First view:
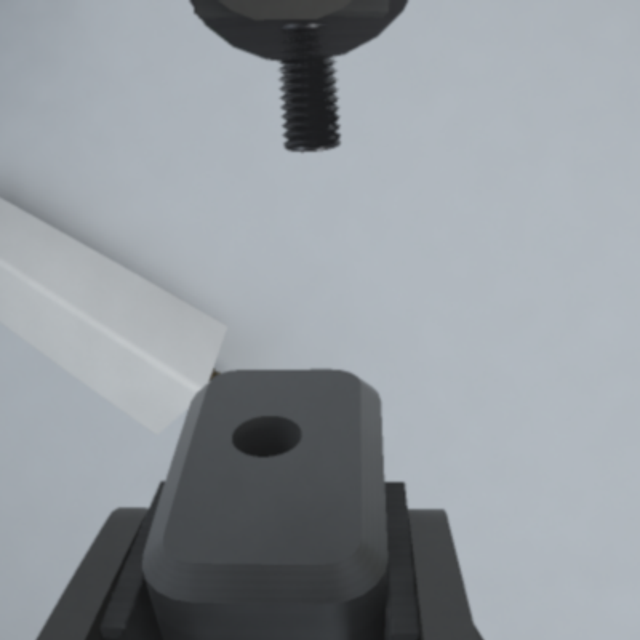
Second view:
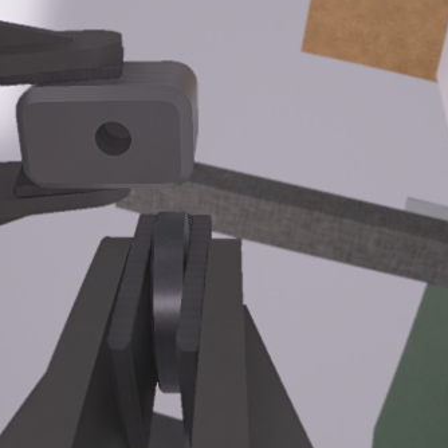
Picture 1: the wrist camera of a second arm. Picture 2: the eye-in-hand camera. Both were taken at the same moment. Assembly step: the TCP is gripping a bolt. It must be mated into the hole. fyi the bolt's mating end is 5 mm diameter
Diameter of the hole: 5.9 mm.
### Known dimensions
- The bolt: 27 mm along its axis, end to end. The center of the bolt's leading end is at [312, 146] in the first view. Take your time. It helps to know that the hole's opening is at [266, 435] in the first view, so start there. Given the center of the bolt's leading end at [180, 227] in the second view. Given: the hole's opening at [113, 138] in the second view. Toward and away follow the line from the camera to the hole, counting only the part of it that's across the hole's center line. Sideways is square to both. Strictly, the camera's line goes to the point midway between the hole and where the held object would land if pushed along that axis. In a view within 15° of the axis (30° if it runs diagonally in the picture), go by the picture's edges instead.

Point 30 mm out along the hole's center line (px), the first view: [244, 63]
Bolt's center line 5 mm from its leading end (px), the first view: [308, 89]
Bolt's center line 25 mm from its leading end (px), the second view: [170, 349]
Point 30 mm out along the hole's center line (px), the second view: [68, 239]
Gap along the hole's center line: 21.1 mm
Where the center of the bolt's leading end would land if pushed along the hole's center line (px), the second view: [190, 159]
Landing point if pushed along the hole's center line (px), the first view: [317, 360]

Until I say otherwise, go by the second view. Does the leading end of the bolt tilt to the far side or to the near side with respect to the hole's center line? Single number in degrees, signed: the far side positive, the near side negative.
4

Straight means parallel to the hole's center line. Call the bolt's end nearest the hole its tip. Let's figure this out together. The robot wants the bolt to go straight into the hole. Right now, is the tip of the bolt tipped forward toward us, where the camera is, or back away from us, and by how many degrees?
Back away from us, 4 degrees.

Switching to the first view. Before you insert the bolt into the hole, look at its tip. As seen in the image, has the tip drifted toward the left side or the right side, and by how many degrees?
The right side, 3 degrees

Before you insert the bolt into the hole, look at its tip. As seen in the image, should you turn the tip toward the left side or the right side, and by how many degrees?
The left side, 3 degrees
